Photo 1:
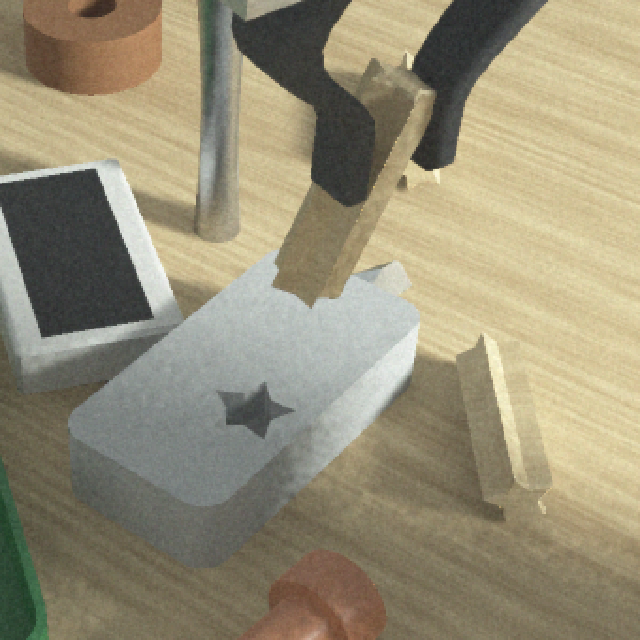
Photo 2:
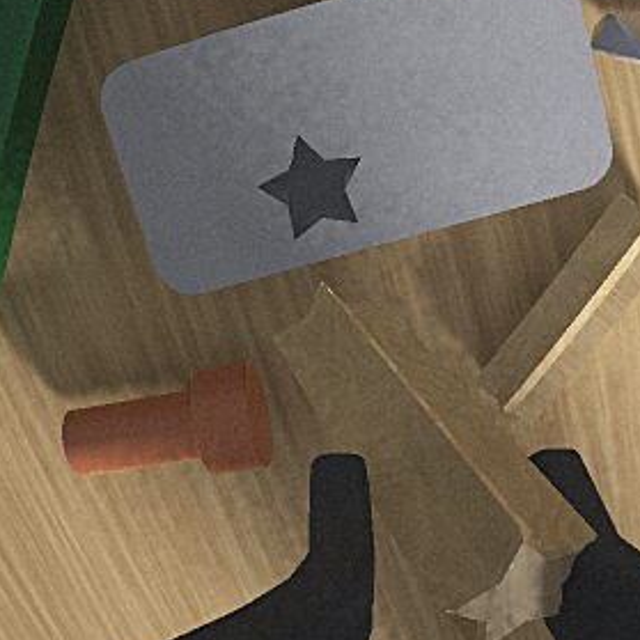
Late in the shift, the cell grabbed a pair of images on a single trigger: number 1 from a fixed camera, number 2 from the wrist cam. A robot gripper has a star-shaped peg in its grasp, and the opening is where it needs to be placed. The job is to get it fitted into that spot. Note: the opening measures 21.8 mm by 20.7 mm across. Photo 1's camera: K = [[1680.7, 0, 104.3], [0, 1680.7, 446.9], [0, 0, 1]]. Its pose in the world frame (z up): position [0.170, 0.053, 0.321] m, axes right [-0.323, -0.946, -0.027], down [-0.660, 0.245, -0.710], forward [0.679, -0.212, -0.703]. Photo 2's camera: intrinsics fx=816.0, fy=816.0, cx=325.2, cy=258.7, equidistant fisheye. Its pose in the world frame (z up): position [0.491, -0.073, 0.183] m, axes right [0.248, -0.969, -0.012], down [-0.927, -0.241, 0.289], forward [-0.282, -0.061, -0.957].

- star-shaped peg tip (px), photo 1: [301, 287]
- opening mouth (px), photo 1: [251, 409]
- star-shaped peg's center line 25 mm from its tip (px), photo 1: [344, 199]
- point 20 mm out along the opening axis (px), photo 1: [253, 350]
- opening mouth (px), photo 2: [313, 188]
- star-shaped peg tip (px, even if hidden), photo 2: [329, 332]
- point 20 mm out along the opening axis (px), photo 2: [310, 212]
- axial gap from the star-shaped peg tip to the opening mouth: 47 mm
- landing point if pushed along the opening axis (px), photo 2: [331, 246]
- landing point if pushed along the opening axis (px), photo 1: [290, 430]

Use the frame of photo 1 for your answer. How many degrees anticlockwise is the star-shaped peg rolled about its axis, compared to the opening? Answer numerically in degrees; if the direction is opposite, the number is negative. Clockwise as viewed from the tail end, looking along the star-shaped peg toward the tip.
-5

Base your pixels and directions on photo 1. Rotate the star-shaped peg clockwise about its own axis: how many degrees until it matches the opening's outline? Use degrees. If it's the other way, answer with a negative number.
-5

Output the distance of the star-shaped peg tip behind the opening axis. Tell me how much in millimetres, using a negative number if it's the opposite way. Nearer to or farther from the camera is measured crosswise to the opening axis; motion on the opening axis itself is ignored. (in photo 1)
-7

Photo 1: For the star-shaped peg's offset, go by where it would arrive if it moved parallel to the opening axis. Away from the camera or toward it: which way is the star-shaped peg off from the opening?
toward

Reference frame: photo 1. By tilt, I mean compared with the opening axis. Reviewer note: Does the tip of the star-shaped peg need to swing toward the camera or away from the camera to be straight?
The tip needs to swing 8° away from the camera.

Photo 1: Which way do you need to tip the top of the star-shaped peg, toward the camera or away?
toward

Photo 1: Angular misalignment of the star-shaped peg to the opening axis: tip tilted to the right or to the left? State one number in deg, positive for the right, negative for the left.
-20

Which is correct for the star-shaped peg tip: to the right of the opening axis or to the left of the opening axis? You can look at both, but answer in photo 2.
right

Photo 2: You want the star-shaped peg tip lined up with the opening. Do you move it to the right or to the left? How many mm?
4 mm left
